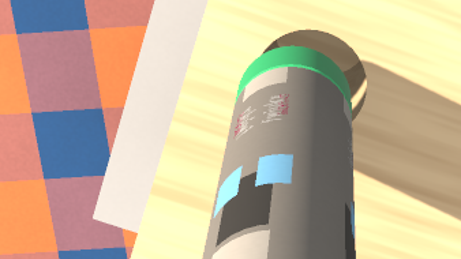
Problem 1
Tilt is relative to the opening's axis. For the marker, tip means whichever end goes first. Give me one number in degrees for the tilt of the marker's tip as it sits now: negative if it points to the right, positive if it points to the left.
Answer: +3°
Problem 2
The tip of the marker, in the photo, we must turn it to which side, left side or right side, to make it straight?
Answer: right
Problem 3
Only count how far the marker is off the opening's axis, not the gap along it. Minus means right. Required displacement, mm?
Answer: -1.6 mm
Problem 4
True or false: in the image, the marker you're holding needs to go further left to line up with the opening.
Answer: False
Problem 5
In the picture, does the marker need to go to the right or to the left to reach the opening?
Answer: It needs to go to the right.
